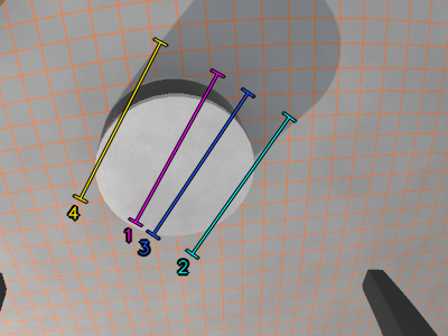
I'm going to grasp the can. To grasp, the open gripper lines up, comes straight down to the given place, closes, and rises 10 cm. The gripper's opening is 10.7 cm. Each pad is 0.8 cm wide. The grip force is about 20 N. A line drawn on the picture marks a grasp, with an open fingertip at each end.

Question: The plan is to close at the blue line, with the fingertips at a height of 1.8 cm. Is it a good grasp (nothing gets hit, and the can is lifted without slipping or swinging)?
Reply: Yes
